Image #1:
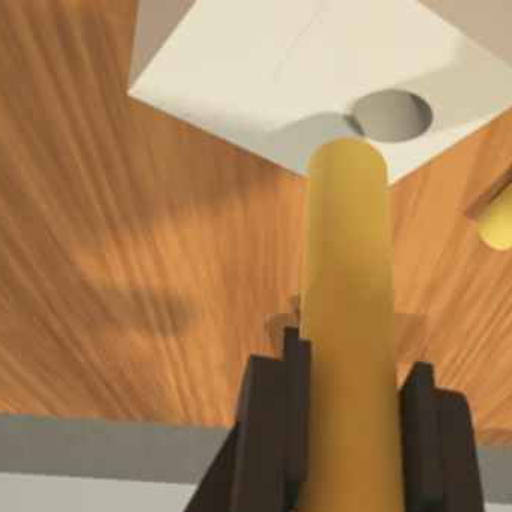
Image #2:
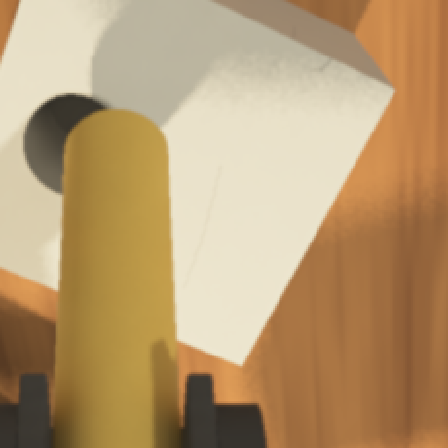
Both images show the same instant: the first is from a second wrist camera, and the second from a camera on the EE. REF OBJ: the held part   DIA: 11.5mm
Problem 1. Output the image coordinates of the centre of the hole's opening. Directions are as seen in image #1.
(391, 117)

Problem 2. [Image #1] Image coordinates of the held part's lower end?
(347, 174)

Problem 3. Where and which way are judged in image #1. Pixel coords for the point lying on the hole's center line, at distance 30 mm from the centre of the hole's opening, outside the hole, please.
(383, 311)

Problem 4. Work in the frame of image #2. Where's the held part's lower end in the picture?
(116, 155)

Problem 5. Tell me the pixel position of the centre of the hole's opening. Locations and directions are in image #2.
(73, 146)

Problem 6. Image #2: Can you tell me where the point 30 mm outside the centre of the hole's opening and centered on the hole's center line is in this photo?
(45, 237)

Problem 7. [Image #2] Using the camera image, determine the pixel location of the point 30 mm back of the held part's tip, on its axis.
(116, 358)

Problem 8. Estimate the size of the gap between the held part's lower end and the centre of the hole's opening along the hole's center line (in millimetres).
9.2 mm

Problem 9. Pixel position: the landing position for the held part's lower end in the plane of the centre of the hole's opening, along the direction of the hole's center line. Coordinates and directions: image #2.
(120, 132)

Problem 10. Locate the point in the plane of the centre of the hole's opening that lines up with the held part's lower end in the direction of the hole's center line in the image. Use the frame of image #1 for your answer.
(350, 117)

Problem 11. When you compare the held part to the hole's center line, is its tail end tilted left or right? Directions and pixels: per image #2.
Right

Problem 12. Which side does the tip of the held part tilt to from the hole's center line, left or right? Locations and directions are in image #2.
Left

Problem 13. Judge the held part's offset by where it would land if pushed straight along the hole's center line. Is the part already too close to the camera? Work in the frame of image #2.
Yes

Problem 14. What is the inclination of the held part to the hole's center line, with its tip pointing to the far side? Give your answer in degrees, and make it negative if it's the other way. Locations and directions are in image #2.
-20

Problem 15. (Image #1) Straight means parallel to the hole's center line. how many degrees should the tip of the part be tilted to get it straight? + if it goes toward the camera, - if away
+21°

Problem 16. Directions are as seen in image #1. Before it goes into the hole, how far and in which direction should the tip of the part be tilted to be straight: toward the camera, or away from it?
21° toward the camera
